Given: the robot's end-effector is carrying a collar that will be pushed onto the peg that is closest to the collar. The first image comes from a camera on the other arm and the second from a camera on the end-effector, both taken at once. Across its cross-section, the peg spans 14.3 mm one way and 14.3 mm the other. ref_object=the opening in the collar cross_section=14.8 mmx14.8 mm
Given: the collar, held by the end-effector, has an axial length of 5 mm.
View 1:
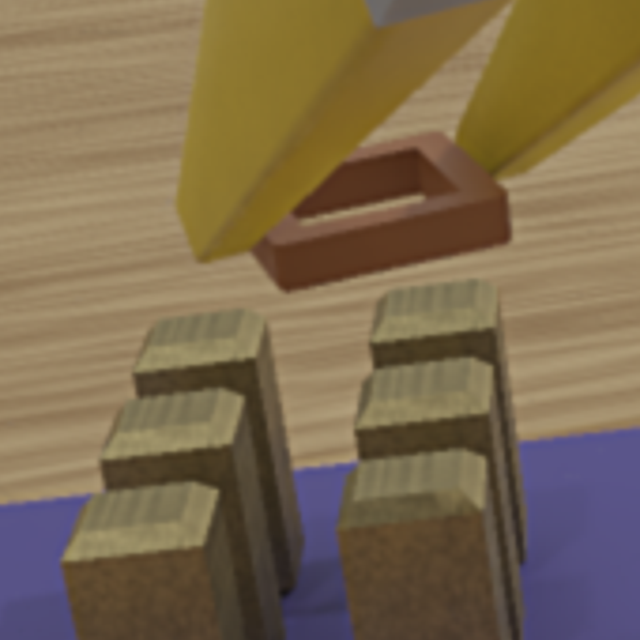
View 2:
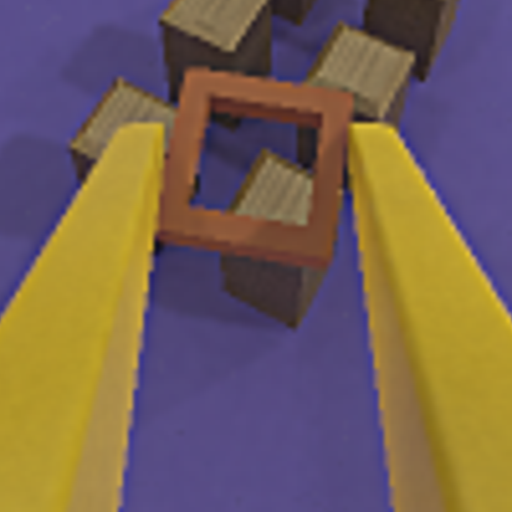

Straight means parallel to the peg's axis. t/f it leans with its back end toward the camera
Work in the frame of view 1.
true

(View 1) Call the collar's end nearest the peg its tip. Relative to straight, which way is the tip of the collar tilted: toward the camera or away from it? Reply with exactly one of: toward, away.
away

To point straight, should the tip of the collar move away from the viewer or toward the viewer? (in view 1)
toward

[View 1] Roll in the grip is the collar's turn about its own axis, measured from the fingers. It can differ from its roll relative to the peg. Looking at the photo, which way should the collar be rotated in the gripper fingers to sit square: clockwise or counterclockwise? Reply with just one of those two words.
counterclockwise

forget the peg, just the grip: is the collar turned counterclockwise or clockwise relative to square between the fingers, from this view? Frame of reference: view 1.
clockwise

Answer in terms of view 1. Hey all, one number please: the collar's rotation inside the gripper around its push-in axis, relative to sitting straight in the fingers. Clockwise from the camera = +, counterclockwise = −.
10.0°

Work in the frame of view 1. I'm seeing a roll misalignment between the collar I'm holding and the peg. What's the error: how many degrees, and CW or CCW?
18.6° CCW

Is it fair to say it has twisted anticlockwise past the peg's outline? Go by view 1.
Yes

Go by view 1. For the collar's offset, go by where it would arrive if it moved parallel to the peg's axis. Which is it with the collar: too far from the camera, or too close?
Too close to the camera, 9.2 mm.
